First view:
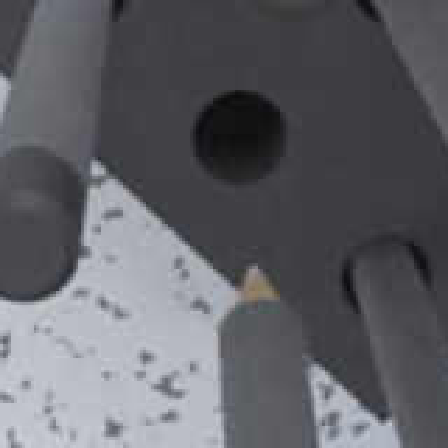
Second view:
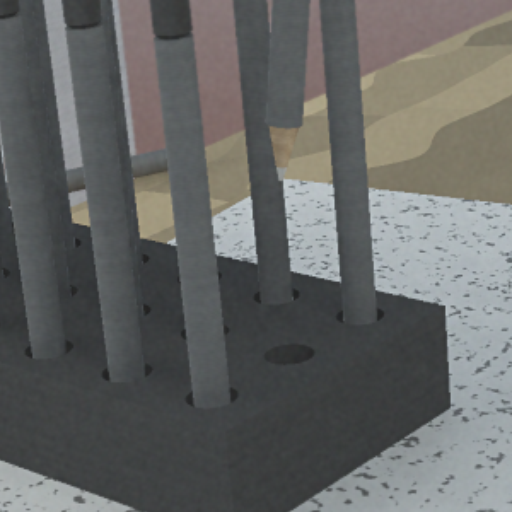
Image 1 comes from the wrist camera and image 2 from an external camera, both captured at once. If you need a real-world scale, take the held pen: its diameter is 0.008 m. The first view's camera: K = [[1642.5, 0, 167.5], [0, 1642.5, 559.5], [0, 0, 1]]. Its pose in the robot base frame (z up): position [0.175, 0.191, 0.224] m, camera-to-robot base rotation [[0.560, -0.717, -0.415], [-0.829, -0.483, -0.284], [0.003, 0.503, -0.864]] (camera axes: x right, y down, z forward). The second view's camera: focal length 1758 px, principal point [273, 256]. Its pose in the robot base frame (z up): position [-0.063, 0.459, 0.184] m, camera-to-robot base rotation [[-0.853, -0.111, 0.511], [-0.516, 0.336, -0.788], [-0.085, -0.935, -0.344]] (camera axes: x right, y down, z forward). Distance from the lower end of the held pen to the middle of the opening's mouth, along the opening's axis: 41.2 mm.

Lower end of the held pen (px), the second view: [280, 180]
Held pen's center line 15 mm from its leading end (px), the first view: [261, 347]
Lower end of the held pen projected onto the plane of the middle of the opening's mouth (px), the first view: [237, 150]
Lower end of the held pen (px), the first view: [254, 269]
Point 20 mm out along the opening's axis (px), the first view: [247, 189]
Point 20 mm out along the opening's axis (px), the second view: [281, 271]
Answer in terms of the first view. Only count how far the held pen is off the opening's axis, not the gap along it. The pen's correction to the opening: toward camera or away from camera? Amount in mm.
Toward camera, 1 mm.
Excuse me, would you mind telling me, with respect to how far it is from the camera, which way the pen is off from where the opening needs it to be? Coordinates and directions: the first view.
Too far from the camera
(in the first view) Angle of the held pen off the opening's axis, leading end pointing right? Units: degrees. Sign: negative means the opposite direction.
1
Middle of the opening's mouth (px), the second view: [289, 354]
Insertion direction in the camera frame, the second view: [0.08, 0.94, 0.34]
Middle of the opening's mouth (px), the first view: [239, 138]
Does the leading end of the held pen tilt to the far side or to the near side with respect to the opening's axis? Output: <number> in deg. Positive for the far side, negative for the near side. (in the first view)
-8
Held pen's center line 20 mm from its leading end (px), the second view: [286, 91]
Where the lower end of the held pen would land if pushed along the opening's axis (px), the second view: [296, 354]
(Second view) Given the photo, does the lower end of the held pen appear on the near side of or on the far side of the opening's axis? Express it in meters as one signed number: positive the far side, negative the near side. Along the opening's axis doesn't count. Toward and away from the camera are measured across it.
0.000
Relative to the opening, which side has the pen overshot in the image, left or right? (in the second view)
Right
